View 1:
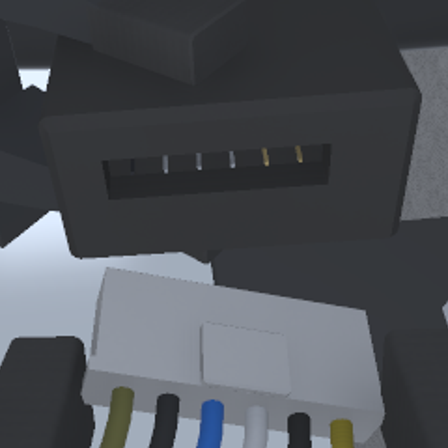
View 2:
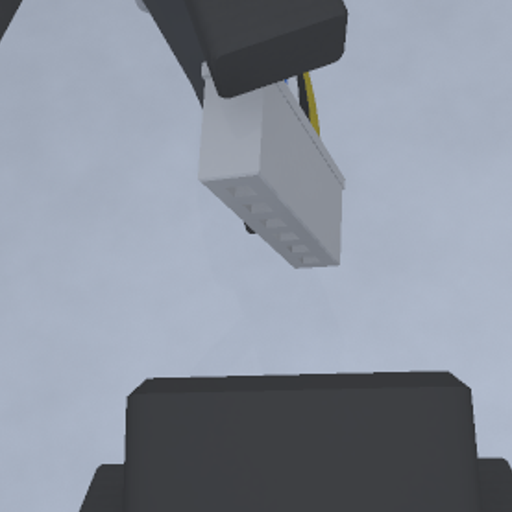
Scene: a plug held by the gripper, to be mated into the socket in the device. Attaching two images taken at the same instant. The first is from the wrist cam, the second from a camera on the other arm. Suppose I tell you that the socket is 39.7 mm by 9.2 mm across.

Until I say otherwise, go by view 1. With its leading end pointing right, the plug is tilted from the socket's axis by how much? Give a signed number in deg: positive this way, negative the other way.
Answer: 3.0
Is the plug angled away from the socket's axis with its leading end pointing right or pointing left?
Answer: right
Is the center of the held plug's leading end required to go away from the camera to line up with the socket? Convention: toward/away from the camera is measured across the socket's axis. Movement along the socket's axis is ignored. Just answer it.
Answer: no
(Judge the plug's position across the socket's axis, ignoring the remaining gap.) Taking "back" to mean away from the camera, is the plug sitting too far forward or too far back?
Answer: too far back
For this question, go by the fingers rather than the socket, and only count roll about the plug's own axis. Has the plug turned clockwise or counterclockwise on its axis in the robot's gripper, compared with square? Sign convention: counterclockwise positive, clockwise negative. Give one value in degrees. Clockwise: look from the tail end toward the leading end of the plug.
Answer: -18.0
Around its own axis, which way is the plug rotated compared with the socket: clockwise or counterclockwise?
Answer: clockwise
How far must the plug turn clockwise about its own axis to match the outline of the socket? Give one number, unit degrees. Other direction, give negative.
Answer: -18.0
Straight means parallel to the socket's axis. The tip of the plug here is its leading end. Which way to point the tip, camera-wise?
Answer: Away from the camera.
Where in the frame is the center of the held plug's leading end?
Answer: (230, 304)
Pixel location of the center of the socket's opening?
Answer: (216, 172)
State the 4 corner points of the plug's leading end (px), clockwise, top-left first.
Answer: (106, 265), (364, 309), (342, 339), (96, 300)
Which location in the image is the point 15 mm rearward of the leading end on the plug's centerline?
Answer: (234, 396)
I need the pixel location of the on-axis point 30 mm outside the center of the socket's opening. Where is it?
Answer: (230, 304)
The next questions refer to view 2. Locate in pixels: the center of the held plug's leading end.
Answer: (279, 230)
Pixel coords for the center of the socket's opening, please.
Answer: (267, 414)
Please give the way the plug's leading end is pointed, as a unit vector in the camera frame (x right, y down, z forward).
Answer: [-0.06, 0.98, -0.21]
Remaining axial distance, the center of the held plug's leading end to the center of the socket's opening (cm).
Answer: 2.80 cm
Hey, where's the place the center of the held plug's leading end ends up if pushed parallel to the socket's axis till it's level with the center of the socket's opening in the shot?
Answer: (284, 413)
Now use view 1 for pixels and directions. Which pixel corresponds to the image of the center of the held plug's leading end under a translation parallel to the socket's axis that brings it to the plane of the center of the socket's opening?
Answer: (217, 182)
